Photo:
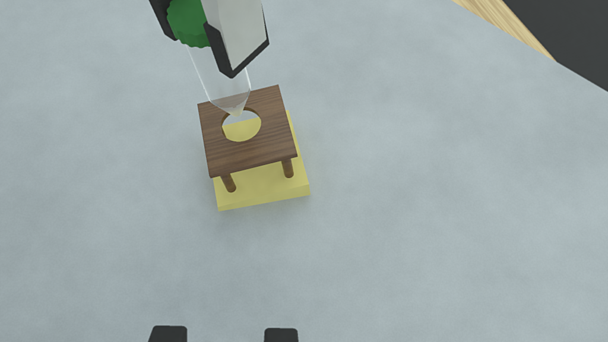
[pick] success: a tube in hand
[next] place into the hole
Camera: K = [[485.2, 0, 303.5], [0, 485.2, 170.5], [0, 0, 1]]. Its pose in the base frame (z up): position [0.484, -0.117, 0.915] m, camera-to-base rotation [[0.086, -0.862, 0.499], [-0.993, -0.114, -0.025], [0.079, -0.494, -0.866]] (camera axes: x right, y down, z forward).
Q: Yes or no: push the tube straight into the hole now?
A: Yes. It's lined up and straight, so slide it straight in.
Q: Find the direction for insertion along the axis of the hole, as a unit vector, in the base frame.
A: [0.05, -0.15, -0.99]
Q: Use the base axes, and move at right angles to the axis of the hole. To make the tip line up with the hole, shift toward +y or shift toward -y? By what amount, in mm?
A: 0 mm
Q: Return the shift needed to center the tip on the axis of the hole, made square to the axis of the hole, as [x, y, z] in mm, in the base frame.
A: [0.0, 0.0, 0.0]
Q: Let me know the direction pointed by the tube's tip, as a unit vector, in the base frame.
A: [0.05, -0.15, -0.99]
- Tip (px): [236, 112]
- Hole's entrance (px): [240, 123]
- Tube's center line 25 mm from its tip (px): [224, 77]
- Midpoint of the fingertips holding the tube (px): [216, 39]
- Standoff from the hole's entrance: 10 mm
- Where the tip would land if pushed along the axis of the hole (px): [240, 123]
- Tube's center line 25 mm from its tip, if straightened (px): [224, 77]
